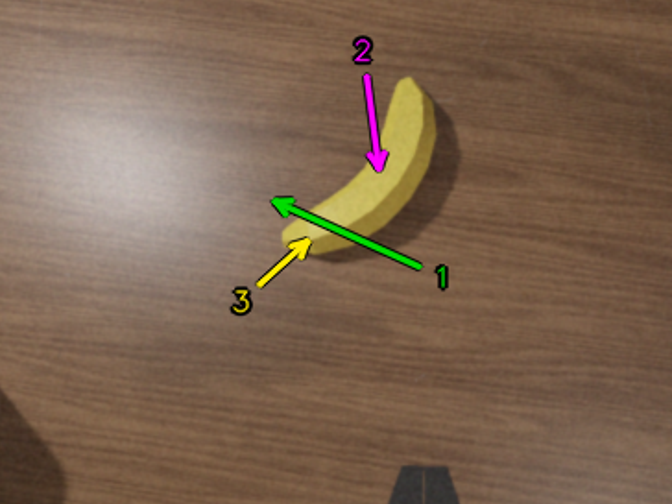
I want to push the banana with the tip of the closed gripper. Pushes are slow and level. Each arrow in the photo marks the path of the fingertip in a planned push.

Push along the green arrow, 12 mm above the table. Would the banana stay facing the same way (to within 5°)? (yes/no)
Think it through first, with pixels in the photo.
The push goes from (419, 266) to (275, 201).
In the photo, it goes mostly left.
The center of mass is at (377, 176).
The push's line passes below the center of mass.
Pushing left, below the center of mass, turns it clockwise.
Answer: no
